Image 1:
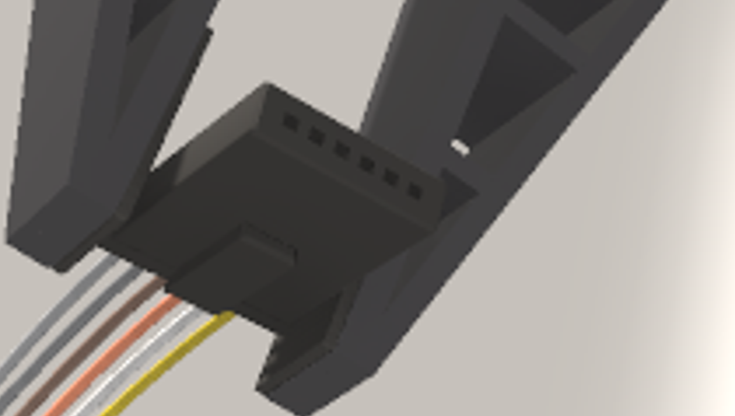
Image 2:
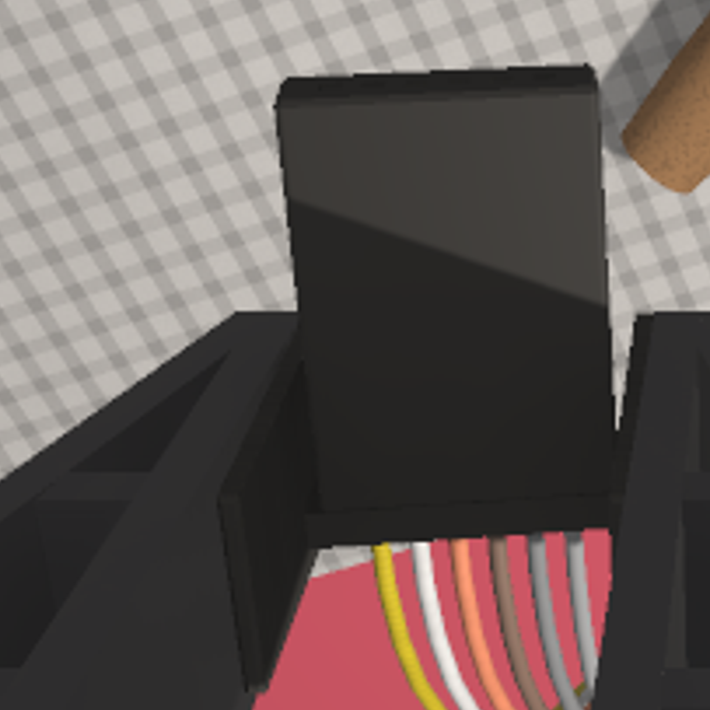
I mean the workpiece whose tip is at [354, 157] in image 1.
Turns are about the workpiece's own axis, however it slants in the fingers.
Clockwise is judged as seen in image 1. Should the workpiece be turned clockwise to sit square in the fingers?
Yes
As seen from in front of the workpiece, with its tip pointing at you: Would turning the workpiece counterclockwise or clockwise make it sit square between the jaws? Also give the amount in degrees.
Clockwise, 7°
